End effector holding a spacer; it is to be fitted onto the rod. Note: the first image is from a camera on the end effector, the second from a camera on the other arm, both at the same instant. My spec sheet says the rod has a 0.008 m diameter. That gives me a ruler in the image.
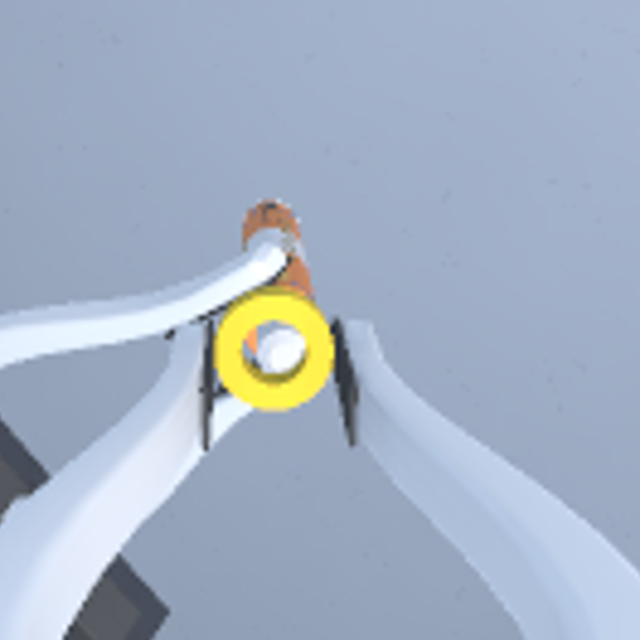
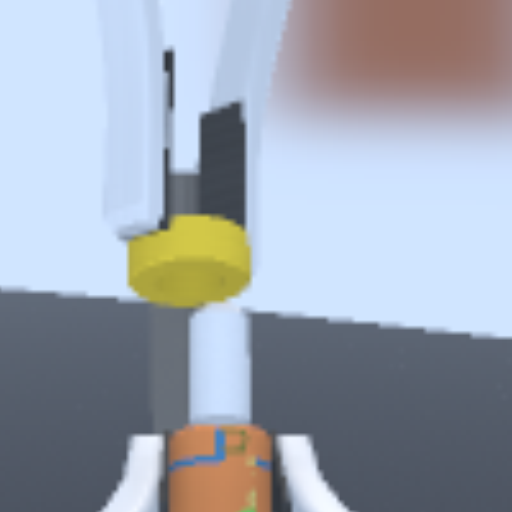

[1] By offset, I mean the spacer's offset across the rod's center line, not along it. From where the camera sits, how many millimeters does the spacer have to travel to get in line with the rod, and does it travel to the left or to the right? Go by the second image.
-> 4.0 mm, to the right
